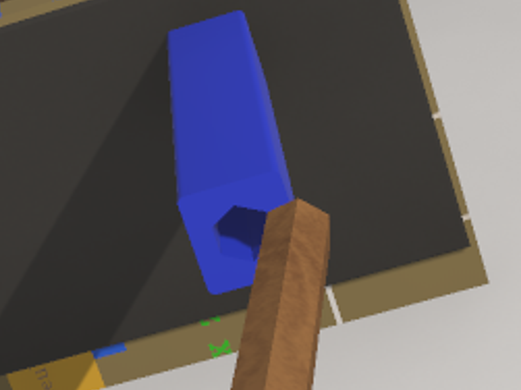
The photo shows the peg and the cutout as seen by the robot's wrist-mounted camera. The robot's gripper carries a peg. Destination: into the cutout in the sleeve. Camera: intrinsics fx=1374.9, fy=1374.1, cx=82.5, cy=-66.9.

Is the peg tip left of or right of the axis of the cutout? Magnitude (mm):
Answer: 6.4 mm right
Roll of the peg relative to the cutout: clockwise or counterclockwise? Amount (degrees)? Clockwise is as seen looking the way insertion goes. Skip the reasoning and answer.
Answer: 15° clockwise
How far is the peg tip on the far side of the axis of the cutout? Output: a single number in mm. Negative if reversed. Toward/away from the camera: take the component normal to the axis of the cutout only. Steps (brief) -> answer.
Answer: Tip at x=298, y=228, cutout at x=243, y=233
Gap along the axis ≈ 19.8 mm
Pushed straight in, it lands at x=280, y=149
Its miss has a component of 76.3 px closer to the camera
Scale that way ≈ 7.28 px/mm
Offset = 76.3 / 7.28 = 10.5 mm
Answer: -10.5
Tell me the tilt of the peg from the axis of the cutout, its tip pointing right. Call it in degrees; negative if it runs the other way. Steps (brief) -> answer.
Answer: Tip at x=298, y=228
20 mm back along its center line: x=280, y=338
If it were straight, that would be at x=323, y=331
The difference has a component of 42.9 px left
At about 10.52 px/mm, that's 42.9 / 10.52 = 4.1 mm
Its rear end leans asin(4.1 / 20) = 12° that way, so its tip points right
Answer: 12
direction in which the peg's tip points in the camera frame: [0.23, -0.33, 0.92]
